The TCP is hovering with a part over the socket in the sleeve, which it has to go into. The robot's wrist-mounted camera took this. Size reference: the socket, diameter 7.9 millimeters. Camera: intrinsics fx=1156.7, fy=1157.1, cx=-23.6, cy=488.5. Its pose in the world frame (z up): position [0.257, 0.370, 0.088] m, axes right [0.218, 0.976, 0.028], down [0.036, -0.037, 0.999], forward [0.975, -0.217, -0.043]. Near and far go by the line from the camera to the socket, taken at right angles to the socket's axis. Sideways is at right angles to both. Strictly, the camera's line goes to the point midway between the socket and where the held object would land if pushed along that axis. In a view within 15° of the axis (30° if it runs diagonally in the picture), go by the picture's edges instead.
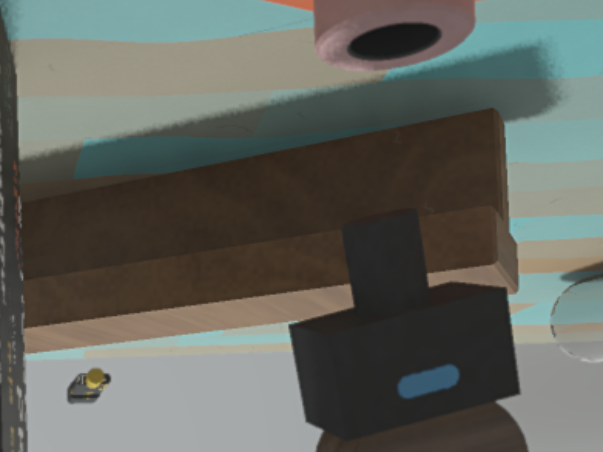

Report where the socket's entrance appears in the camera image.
[393, 42]
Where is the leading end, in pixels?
[378, 216]
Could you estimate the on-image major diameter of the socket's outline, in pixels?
90
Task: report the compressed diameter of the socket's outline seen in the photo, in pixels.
32
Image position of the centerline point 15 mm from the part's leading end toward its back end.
[400, 355]
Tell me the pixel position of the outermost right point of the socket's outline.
[438, 34]
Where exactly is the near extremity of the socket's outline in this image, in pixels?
[393, 25]
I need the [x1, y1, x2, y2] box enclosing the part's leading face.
[340, 207, 417, 226]
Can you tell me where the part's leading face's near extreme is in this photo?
[379, 220]
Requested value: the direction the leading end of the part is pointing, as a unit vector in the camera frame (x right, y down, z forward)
[-0.24, -0.94, -0.25]
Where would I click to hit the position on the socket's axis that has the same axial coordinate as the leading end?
[399, 180]
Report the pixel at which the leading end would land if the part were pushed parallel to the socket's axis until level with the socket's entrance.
[373, 92]
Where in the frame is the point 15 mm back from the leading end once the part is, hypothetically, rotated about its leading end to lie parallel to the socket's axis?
[384, 359]
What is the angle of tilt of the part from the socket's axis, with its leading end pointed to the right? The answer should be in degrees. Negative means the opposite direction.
-6.0
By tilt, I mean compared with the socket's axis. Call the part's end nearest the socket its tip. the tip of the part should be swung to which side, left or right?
right
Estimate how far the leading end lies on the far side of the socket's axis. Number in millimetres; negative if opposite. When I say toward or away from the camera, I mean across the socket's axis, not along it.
+12.5
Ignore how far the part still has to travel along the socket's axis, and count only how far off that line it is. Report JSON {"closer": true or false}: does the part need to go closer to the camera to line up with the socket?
{"closer": true}
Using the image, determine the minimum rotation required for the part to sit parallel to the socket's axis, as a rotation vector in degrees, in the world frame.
[9, -19, 0]
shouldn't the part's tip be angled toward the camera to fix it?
no
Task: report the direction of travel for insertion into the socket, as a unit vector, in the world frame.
[0.00, 0.00, -1.00]
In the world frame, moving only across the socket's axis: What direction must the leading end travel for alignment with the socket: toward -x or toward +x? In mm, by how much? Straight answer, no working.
12.7 mm -x
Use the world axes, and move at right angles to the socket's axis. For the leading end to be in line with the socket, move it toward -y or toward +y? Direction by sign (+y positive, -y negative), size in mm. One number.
+0.5
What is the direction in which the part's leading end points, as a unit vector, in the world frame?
[-0.33, -0.15, -0.93]
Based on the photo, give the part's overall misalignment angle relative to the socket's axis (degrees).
21.0
